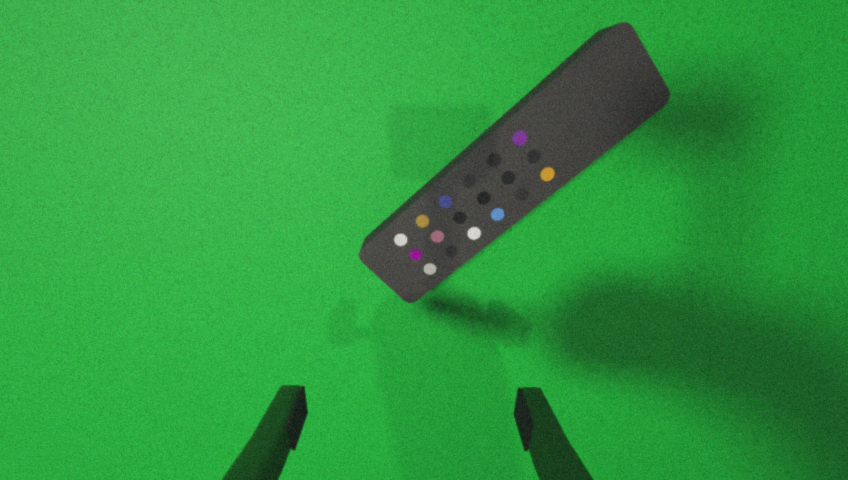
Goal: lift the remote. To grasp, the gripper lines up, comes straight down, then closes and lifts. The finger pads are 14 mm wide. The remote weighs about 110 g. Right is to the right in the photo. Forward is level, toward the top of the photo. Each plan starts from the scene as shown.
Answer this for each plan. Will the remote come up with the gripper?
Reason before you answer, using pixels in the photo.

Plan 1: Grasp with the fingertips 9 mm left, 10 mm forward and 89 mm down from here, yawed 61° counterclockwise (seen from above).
Open fingertips: [368, 321] and [434, 218]
Their height above the table: 3 mm
Way in: a finger hits the remote at [447, 231].
Answer: No.

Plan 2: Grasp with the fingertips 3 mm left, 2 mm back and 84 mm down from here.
Open fingertips: [342, 292] and [475, 294]
Their height above the table: 7 mm
Way in: clear.
The fingers overlap it by 11 mm from their tips.
They meet a corner or a slope.
That's too steep for friction to hold.
Answer: No.

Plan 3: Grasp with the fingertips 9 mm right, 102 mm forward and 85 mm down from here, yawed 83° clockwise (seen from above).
Open fingertips: [421, 19] and [437, 192]
Their height above the table: 7 mm
Way in: a finger hits the remote at [425, 200].
Answer: No.

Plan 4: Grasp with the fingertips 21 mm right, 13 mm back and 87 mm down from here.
Open fingertips: [382, 305] and [511, 307]
Their height above the table: 5 mm
Way in: clear.
Between the pads: nothing. They close 3 mm to the side of it.
Answer: No.

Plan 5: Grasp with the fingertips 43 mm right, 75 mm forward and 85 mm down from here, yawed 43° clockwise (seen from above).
Open fingertips: [439, 109] and [540, 218]
Their height above the table: 7 mm
Way in: clear.
The fingers overlap it by 11 mm from their tips.
Width at the pads: 44 mm
Once gripped, the pads press on it head-on.
Weight: about 110 g
Center of mass: [498, 179], 3 mm horizontally from the middle of where it's gripped
The pads can hold that.
Answer: Yes.
